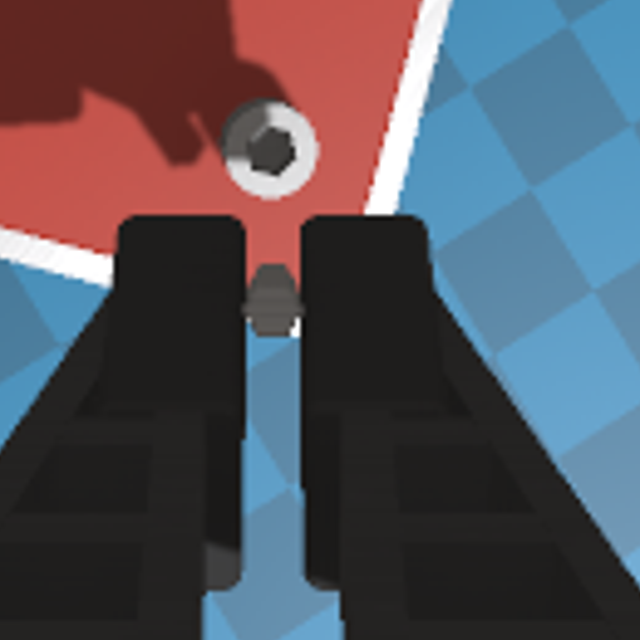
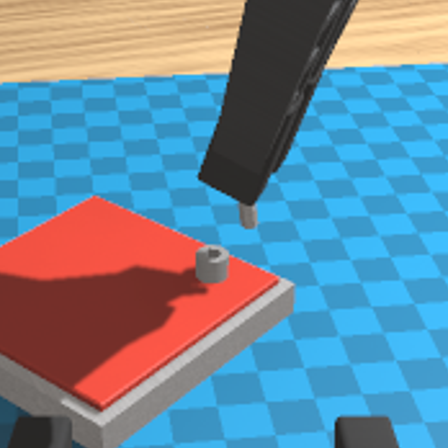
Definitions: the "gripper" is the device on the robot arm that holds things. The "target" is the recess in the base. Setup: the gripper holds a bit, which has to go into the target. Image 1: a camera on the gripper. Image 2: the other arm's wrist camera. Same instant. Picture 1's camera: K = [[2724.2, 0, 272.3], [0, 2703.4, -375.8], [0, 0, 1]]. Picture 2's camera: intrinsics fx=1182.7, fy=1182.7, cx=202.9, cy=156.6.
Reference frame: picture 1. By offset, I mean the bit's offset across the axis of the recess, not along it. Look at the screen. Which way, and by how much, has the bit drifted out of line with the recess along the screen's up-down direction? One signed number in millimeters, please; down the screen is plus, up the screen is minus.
+9.2 mm

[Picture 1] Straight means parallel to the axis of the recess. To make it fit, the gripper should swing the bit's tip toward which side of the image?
Left

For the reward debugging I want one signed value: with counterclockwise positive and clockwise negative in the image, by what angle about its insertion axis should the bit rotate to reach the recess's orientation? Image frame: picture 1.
-15.2°

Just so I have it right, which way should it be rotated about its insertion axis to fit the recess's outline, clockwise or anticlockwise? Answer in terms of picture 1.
Clockwise

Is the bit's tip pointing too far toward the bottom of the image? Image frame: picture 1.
Yes

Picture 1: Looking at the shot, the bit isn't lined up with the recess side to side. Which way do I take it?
Right

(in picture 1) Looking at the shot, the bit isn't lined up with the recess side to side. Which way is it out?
Left

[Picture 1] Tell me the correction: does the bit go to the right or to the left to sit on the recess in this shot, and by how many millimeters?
To the right, 0.8 millimeters
